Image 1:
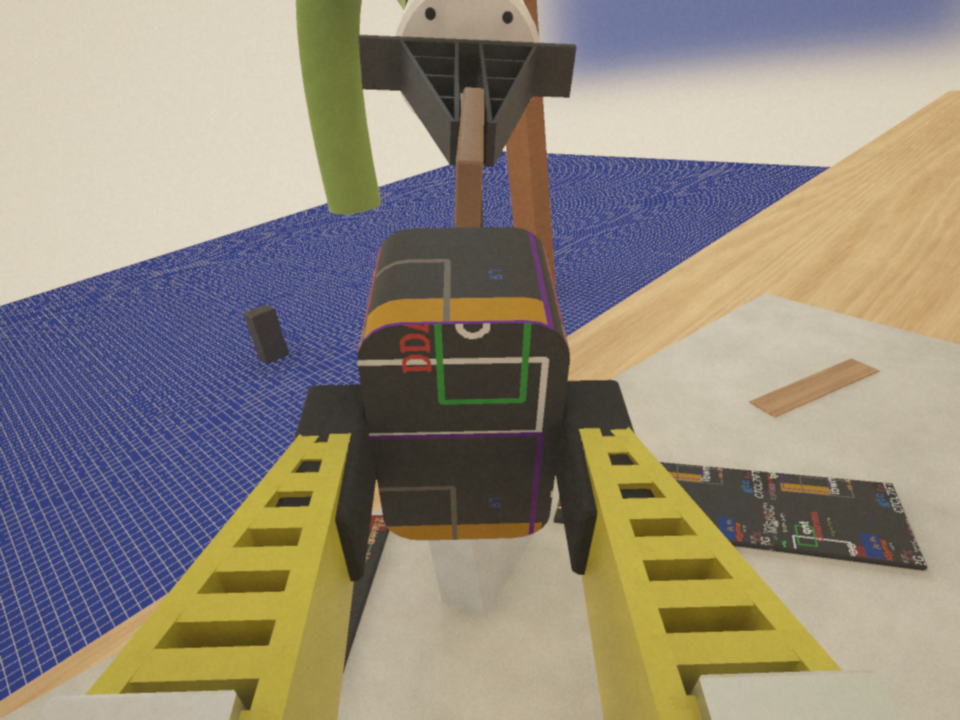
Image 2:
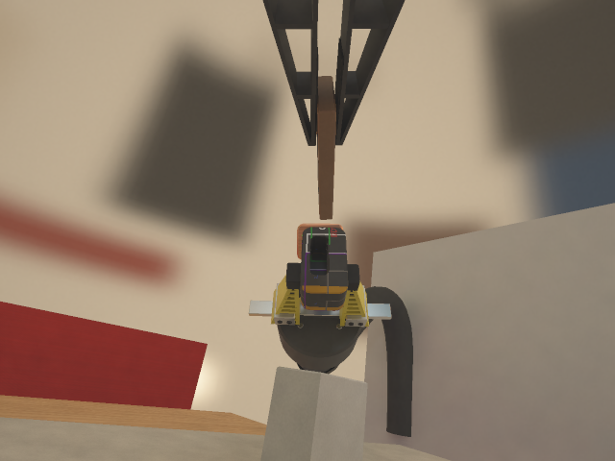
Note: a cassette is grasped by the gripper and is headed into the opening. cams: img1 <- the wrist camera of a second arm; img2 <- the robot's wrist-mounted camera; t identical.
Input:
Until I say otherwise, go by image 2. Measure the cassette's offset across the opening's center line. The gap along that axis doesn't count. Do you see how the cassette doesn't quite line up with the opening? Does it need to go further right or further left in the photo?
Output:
It needs to go further left.
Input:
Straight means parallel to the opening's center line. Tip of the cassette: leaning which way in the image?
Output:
Right
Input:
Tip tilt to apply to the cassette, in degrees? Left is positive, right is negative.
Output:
+2°
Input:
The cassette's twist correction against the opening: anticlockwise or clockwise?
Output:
The twist correction is clockwise.
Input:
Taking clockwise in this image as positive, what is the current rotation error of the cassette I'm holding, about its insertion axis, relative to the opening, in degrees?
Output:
-2°
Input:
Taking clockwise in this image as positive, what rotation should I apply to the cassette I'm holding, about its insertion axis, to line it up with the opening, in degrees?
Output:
+2°
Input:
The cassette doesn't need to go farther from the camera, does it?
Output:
No, it doesn't.
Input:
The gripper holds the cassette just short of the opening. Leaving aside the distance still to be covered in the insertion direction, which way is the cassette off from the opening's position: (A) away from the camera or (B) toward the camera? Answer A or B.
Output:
A
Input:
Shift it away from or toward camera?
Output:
Toward
